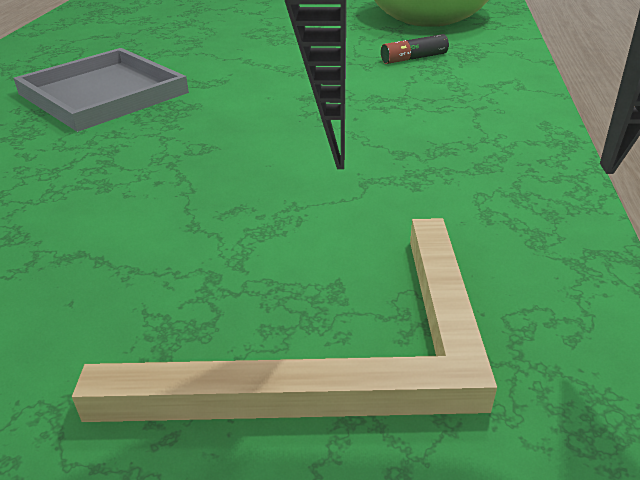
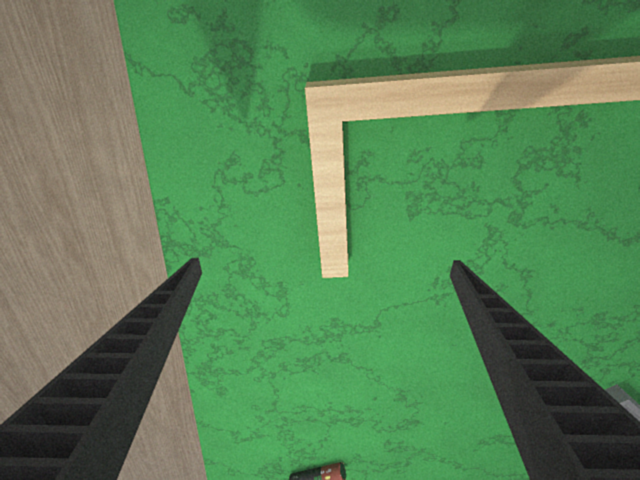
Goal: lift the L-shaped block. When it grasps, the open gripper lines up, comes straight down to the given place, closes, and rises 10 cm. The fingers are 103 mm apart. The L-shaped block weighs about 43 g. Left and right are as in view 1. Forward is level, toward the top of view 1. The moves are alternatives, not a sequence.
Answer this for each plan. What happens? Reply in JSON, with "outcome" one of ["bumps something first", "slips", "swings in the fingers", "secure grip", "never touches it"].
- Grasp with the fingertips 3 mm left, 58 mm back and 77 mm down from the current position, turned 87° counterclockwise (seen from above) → {"outcome": "bumps something first"}
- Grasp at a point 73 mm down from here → {"outcome": "secure grip"}
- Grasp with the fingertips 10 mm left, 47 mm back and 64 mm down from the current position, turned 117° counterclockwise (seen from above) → {"outcome": "never touches it"}
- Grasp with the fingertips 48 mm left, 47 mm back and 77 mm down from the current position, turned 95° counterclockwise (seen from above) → {"outcome": "secure grip"}
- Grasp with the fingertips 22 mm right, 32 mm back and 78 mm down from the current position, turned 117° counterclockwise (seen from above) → {"outcome": "bumps something first"}
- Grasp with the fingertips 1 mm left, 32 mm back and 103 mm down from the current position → {"outcome": "bumps something first"}
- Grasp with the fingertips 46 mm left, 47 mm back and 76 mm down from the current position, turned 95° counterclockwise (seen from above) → {"outcome": "secure grip"}
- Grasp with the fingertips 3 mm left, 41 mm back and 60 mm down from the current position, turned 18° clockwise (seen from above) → {"outcome": "never touches it"}
